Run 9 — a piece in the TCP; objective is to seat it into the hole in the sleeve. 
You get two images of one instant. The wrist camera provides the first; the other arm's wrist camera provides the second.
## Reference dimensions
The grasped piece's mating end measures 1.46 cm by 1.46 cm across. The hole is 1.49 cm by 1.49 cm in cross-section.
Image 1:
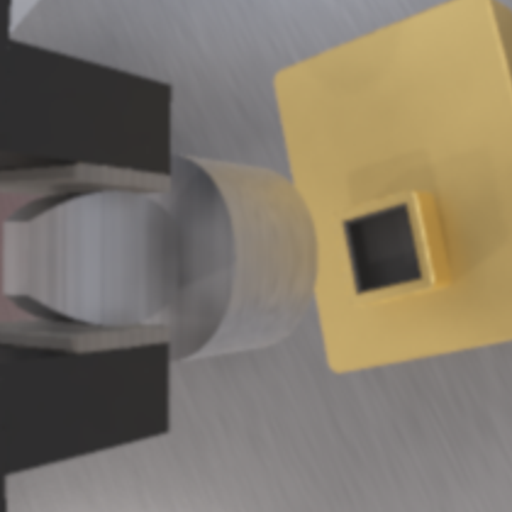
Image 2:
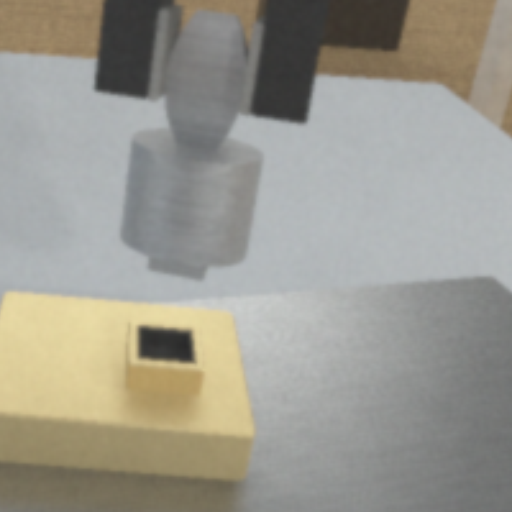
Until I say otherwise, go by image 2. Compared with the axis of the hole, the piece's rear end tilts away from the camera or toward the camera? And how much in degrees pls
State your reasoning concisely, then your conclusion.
If it were straight, the piece would be seen about 60° from end-on
It's seen about 66° from end-on
Its rear end leans 66 - 60 = 6° away from the camera, so its tip points toward the camera
Answer: 6° away
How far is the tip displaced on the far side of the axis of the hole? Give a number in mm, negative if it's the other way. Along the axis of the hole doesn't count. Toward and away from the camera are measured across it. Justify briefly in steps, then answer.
Image 2: tip at (179,265), hole at (165,343)
Image 1: tip at (271,257), hole at (381,249)
Let g be the gap along the axis, d the offset away from image 2's camera, and s the offset to the right in image 2
s ≈ 0.7 mm
In image 2 it looks 20.5 mm out along the axis: 0.82 g + 0.57 d = 20.5
In image 1 it looks 20.8 mm out along the axis: 0.49 g - 0.87 d - 0.09 s = 20.8
Solving: g = 29.9 mm, d = -7.1 mm
Answer: -7.1
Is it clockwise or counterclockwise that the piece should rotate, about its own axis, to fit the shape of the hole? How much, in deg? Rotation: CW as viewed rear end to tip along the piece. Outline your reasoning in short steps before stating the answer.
Across its tip, its midline runs from (153,260) to (205,270)
Matched to the hole, that would run from (153,262) to (205,267)
So it's rolled about 13° clockwise
Answer: 13° counterclockwise
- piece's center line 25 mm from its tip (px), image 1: (194,257)
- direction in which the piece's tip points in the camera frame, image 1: [0.52, 0.02, 0.85]
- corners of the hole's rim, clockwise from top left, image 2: (139,326), (190,330), (193,362), (139,357)
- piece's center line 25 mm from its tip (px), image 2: (193,174)
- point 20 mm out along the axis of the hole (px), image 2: (174,283)
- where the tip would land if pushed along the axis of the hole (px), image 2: (166,359)
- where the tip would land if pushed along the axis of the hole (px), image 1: (353,255)
